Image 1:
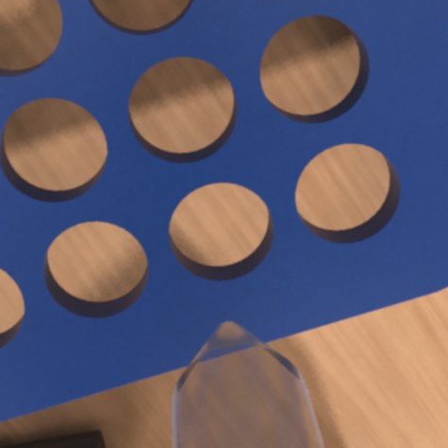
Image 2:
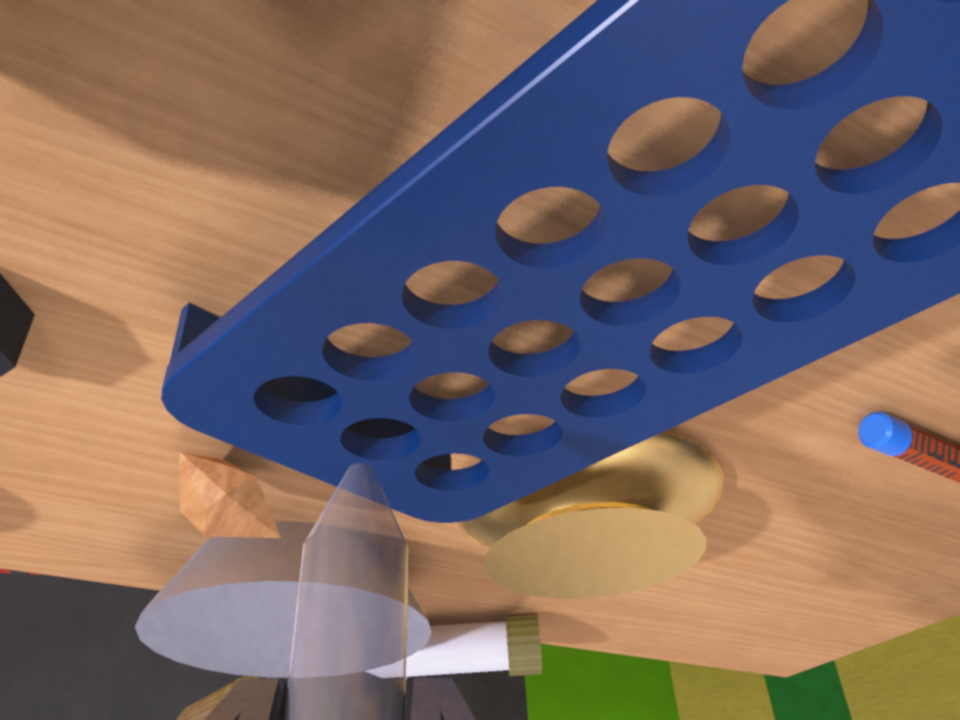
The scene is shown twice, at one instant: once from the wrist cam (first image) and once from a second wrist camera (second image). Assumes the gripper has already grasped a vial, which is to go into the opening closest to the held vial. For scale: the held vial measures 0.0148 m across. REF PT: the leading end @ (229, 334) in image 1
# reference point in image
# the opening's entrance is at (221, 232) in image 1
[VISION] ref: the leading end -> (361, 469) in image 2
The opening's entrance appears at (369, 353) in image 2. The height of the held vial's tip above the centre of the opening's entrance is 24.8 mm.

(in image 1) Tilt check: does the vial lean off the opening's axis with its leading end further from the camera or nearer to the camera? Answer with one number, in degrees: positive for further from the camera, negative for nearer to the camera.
-2
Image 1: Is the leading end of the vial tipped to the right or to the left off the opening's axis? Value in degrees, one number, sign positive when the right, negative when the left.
1
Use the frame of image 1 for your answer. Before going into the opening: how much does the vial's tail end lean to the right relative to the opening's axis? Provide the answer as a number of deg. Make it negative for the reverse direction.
-1
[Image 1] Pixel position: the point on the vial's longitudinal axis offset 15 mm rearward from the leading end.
(241, 415)
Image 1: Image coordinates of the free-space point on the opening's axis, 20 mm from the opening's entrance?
(235, 294)
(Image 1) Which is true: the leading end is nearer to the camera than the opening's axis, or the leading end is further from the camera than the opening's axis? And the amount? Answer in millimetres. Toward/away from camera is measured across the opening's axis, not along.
Further, 2.6 mm
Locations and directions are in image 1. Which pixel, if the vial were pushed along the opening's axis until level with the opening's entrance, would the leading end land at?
(212, 250)
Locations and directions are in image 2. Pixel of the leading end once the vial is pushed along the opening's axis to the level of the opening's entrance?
(366, 341)
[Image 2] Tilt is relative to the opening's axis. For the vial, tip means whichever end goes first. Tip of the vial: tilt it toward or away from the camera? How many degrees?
Toward, 3°
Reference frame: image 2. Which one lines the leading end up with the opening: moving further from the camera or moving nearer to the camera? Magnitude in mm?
Further, 3.2 mm
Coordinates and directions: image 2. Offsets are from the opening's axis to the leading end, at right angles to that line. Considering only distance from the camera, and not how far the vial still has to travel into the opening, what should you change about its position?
Move it farther from the camera
